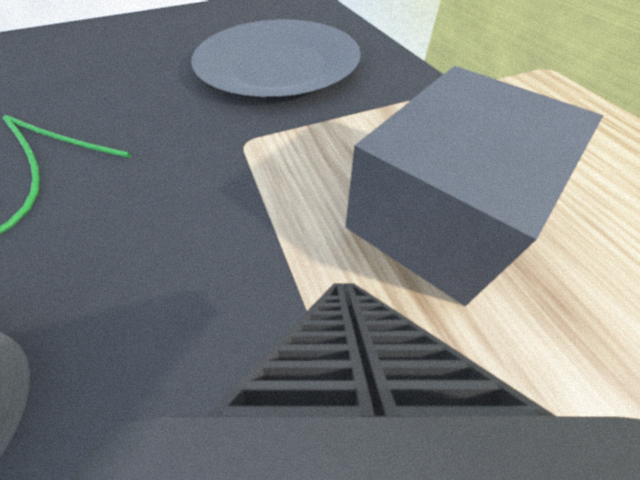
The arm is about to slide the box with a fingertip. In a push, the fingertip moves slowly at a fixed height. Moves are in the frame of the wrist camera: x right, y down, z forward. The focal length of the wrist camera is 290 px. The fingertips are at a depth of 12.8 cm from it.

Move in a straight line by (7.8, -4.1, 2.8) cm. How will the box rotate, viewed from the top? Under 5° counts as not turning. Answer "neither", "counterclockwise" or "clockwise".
counterclockwise

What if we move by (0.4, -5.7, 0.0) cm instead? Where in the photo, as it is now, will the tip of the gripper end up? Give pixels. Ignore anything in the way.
(351, 169)

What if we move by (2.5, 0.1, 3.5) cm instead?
(383, 287)

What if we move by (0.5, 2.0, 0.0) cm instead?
(355, 342)

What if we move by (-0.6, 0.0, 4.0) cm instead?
(327, 284)

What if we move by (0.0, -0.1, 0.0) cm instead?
(343, 296)

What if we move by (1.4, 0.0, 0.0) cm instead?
(375, 297)

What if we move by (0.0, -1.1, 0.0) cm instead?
(343, 273)

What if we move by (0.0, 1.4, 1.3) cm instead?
(341, 321)
